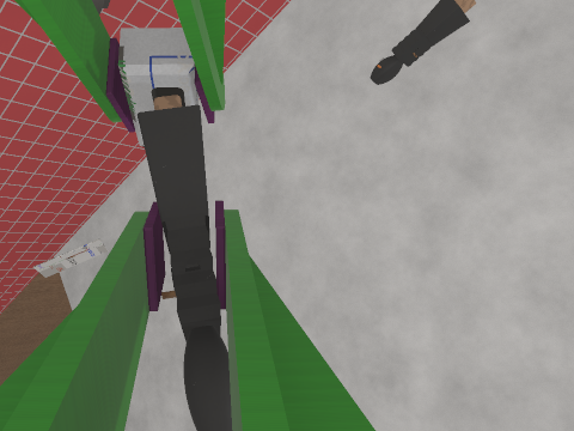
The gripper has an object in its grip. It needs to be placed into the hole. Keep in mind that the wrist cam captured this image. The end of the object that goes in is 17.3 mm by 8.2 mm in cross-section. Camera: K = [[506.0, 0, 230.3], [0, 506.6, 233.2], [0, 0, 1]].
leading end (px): (169, 113)
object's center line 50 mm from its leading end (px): (191, 262)
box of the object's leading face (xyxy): [153, 94, 183, 130]
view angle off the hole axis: 53 deg
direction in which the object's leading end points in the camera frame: [-0.17, -0.91, 0.39]
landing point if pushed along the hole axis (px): (169, 100)
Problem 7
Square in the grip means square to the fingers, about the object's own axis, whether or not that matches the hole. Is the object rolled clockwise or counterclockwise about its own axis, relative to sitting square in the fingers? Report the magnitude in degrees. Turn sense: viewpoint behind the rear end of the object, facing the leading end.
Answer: 0 deg
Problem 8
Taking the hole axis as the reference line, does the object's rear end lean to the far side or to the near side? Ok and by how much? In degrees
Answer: near side, 1 deg
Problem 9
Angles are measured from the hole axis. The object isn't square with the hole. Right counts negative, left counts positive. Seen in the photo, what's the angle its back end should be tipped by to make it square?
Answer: 8°
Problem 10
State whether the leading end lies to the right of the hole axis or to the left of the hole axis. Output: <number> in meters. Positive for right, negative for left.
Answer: -0.0002
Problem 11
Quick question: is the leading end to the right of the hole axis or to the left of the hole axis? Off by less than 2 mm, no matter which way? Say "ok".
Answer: ok
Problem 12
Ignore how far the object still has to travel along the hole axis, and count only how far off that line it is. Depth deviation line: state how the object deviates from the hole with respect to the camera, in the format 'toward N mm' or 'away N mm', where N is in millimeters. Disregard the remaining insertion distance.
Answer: toward 3.2 mm
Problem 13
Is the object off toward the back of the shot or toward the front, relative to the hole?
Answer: Toward the front
